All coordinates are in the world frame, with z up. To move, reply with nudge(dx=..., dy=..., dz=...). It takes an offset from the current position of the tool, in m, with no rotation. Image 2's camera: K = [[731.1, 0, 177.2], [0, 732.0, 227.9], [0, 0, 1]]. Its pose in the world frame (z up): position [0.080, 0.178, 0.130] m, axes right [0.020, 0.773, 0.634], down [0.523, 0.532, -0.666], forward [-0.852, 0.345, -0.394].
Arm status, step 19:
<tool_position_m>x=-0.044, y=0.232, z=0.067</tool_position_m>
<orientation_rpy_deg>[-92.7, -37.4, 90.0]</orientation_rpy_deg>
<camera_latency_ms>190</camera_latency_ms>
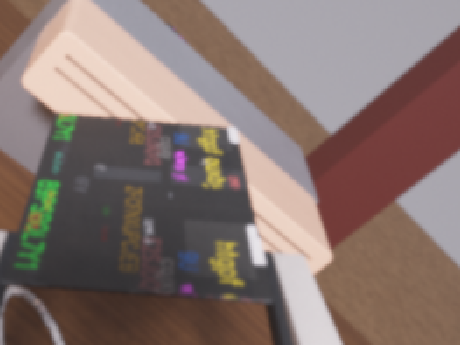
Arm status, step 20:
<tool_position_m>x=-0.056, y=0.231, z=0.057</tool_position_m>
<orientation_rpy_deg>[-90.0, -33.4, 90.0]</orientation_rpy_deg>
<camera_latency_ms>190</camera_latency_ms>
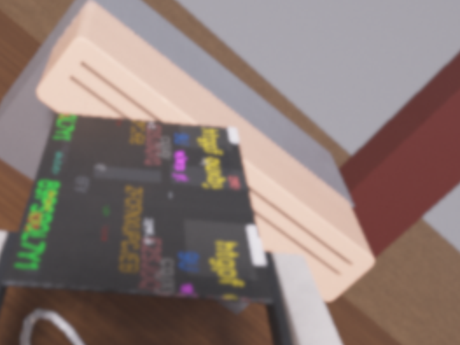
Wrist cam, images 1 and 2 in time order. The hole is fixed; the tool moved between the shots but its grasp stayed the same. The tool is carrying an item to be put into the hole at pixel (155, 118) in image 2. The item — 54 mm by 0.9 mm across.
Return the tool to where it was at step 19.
nudge(dx=0.012, dy=0.001, dz=0.010)
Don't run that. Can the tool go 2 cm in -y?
nudge(dx=0.000, dy=-0.020, dz=0.000)
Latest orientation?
[-90.0, -33.4, 90.0]
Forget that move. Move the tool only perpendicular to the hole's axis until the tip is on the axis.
nudge(dx=0.000, dy=0.002, dz=0.002)
